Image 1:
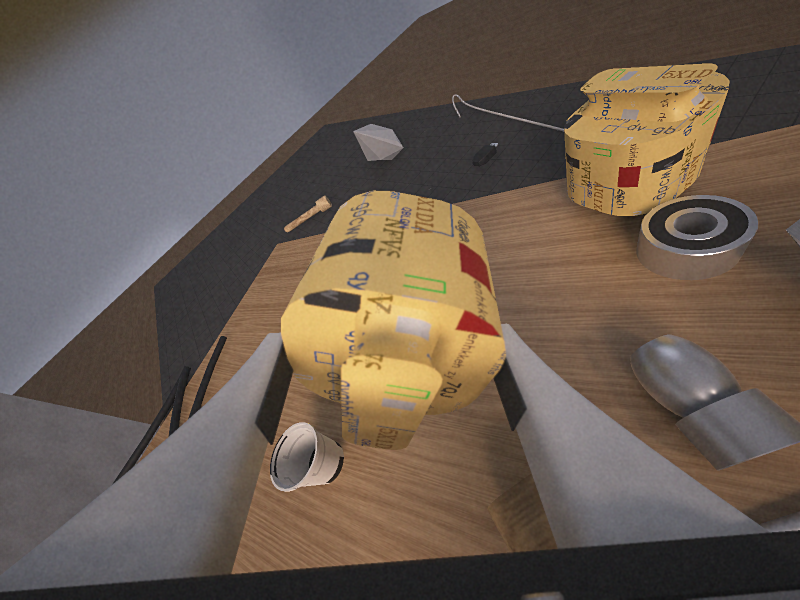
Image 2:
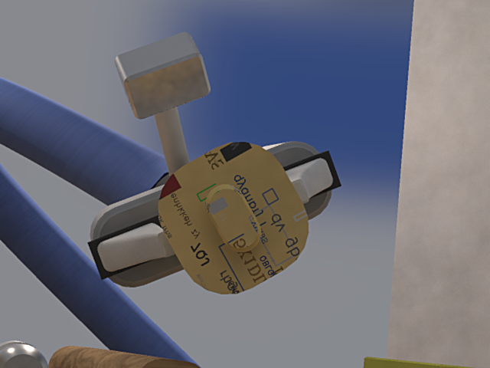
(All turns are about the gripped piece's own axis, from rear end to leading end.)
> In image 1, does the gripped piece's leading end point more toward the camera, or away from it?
Away
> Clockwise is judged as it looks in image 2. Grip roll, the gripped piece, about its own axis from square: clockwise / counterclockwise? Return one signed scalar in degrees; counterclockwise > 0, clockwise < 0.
8
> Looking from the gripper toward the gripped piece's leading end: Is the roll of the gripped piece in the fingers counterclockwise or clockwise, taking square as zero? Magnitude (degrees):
Clockwise, 8°
